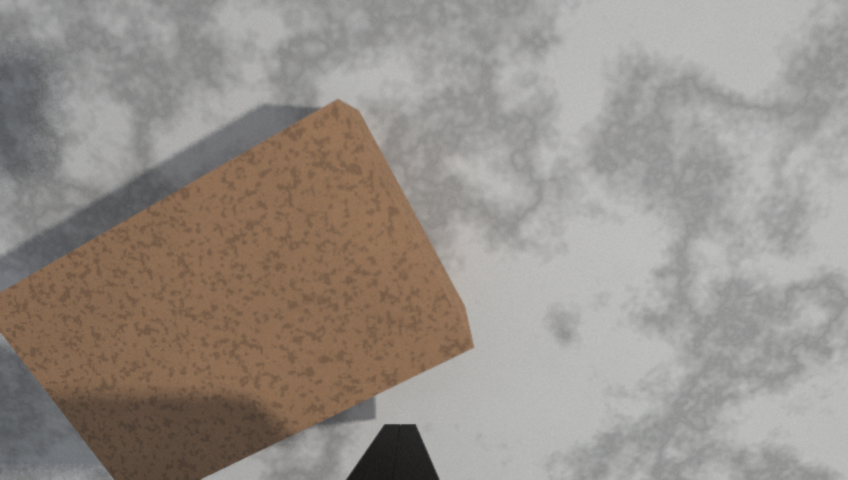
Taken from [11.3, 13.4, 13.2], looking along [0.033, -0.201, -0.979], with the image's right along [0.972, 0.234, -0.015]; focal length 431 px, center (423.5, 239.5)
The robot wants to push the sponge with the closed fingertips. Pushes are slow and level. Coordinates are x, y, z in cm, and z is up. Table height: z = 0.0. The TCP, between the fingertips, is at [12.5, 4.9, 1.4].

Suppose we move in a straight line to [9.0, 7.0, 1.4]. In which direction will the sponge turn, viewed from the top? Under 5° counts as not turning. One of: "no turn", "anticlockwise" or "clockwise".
no turn

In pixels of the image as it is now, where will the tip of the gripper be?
[302, 346]

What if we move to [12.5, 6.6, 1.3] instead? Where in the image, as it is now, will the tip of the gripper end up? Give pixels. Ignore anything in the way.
[413, 382]
